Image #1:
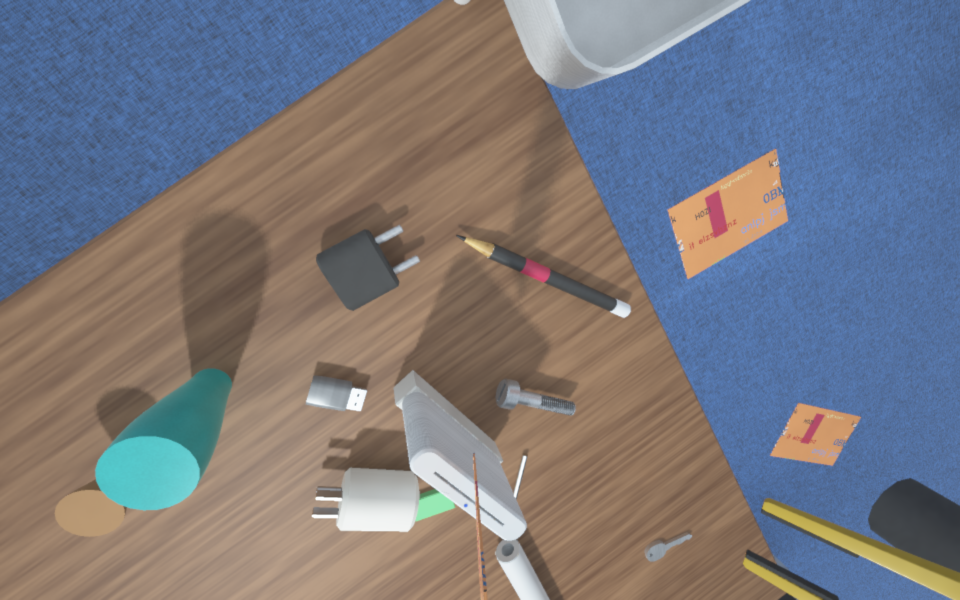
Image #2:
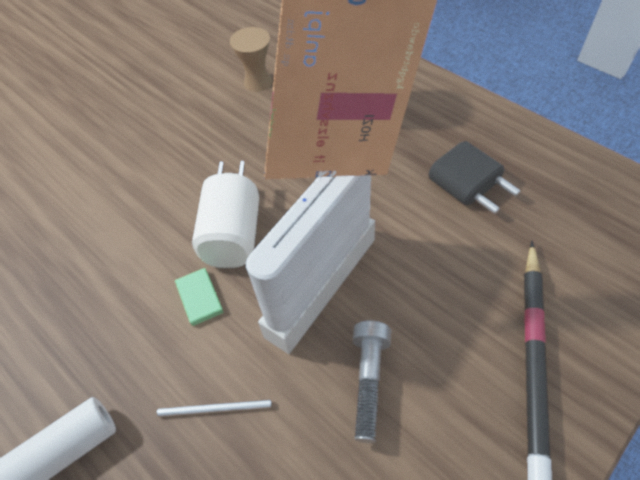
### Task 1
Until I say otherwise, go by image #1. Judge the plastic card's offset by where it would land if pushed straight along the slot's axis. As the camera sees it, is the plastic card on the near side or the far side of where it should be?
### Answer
the near side
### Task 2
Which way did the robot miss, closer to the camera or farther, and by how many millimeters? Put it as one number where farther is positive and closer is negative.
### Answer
-8.3 mm
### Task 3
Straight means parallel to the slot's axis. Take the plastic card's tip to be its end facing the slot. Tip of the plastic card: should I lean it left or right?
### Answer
Left.
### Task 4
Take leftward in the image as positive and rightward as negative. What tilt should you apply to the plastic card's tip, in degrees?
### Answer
7°
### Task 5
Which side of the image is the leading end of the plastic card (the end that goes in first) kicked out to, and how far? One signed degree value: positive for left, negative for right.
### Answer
-7°
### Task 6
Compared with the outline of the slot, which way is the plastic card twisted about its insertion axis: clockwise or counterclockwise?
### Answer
It's twisted clockwise.
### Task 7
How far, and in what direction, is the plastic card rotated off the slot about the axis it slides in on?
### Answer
40 degrees clockwise
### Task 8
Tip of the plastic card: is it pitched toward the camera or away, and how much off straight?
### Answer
Away, 18°
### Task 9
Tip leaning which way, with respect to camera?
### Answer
Away from the camera.
